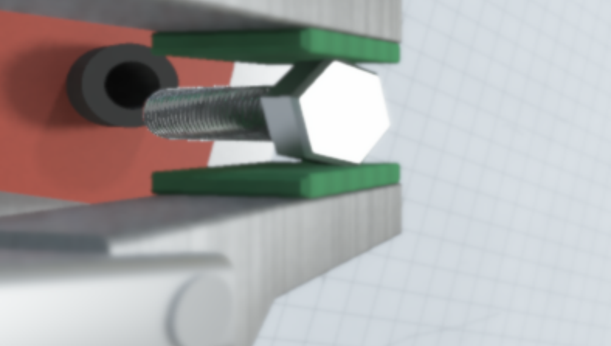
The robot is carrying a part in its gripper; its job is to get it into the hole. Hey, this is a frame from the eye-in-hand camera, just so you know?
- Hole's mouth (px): [132, 85]
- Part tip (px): [169, 114]
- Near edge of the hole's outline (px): [104, 86]
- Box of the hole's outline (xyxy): [104, 61, 160, 109]
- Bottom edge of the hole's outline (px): [134, 109]
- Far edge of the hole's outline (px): [160, 84]
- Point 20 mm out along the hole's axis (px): [190, 81]
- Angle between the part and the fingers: 68 deg
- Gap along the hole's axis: 21.5 mm
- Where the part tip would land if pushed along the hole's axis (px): [108, 113]
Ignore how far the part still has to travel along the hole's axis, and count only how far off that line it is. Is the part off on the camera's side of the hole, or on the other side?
the camera's side
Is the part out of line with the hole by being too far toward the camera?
Yes
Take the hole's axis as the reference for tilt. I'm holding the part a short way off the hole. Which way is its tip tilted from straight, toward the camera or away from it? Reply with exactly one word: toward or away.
toward
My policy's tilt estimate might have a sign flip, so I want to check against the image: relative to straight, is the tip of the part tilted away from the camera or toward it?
The tip is tilted toward the camera.
